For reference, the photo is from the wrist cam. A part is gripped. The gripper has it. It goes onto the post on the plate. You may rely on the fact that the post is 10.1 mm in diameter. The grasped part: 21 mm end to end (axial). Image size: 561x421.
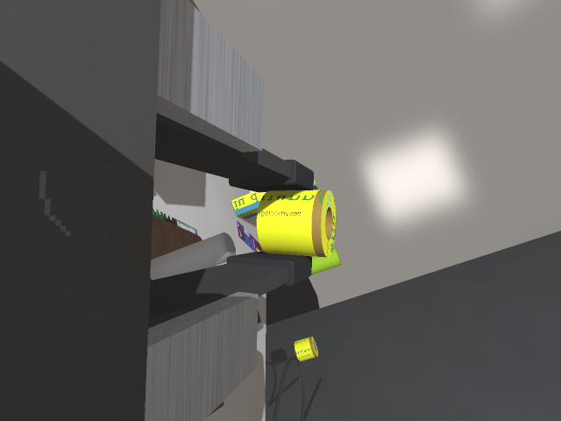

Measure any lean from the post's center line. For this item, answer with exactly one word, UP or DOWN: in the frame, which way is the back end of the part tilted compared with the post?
DOWN
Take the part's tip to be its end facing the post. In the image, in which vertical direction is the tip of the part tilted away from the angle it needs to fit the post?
Up
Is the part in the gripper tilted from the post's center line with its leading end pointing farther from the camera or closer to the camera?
farther
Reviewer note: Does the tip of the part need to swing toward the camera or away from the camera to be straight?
The tip needs to swing 13° toward the camera.
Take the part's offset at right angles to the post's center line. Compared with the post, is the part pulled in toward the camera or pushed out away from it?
Pushed out
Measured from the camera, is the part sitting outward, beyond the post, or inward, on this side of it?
Outward
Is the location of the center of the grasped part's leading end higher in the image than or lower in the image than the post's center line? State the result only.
higher
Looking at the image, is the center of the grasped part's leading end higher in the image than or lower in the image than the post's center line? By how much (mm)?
3 mm higher
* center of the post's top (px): [230, 245]
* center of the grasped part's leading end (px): [269, 222]
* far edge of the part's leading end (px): [281, 220]
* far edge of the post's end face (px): [234, 243]
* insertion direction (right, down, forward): [-0.92, 0.35, 0.15]
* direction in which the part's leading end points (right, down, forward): [-0.93, -0.01, 0.36]
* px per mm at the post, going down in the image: 2.8
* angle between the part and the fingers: 90°
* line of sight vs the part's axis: 66°
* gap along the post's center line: 16 mm
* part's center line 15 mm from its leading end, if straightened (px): [310, 206]
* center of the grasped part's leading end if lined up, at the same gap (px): [271, 229]
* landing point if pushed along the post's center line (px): [229, 237]
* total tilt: 24°
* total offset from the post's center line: 3 mm
